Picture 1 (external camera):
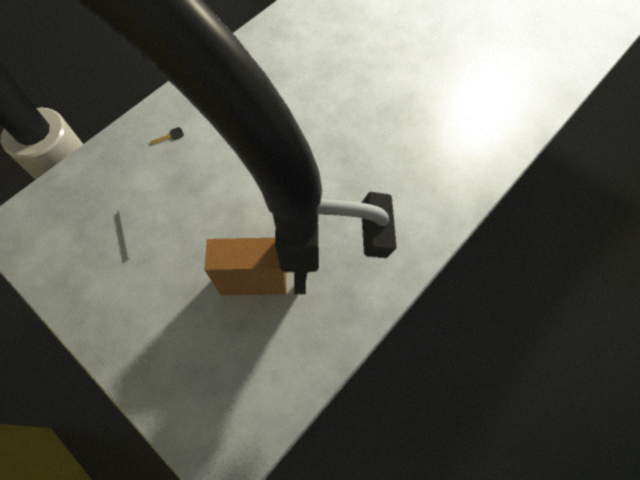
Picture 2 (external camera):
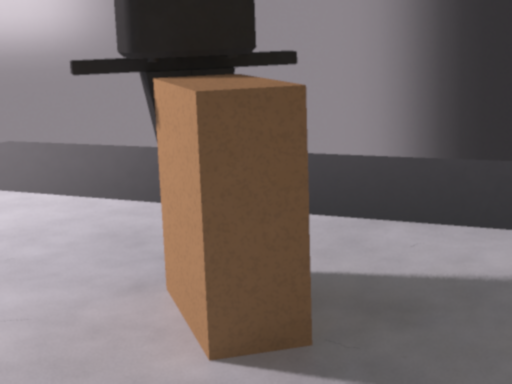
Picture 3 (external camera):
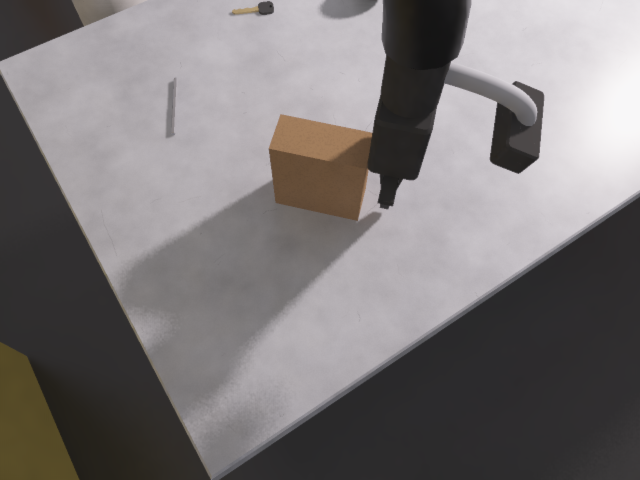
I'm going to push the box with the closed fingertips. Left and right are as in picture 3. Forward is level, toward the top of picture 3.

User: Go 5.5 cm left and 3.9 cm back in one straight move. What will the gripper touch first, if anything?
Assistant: The box
